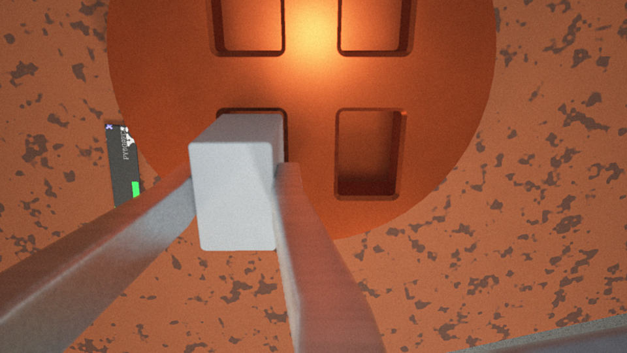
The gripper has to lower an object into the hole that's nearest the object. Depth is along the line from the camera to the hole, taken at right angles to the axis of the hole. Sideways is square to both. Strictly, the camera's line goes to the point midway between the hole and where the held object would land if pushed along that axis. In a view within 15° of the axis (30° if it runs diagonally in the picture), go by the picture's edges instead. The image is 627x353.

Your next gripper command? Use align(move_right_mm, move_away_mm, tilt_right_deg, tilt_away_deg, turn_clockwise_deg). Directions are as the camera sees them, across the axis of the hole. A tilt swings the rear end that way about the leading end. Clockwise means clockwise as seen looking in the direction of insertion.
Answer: align(-0.3, -0.1, 0, 0, 0)

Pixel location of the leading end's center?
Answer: (253, 157)

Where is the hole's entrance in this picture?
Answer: (254, 156)

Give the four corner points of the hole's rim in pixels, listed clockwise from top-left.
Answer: (219, 111), (283, 111), (285, 197), (227, 197)

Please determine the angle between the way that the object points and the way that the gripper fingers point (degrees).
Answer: 0°

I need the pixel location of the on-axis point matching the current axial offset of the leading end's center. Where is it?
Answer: (253, 157)

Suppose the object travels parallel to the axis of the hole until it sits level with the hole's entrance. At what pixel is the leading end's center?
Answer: (254, 156)

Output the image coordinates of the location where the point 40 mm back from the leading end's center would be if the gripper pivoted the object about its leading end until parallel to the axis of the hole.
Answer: (238, 190)
